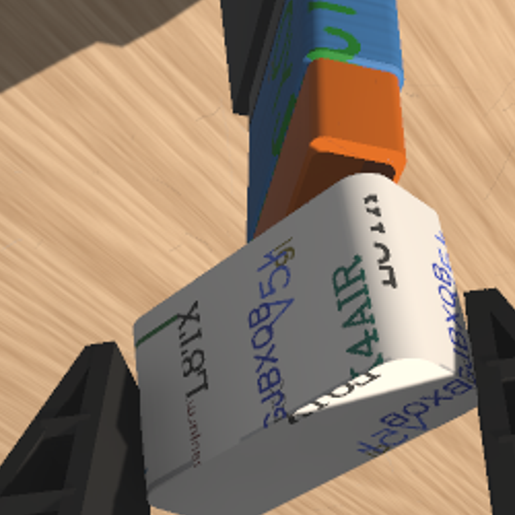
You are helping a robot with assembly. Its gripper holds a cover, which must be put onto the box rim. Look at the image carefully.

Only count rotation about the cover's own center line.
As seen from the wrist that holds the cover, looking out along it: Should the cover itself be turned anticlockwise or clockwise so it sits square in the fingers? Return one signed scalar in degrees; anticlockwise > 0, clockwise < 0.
-30.9

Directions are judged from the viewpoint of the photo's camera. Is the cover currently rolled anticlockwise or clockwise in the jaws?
Anticlockwise

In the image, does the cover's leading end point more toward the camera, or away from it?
Away

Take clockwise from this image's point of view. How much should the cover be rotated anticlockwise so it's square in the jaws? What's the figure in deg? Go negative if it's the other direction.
-30.9
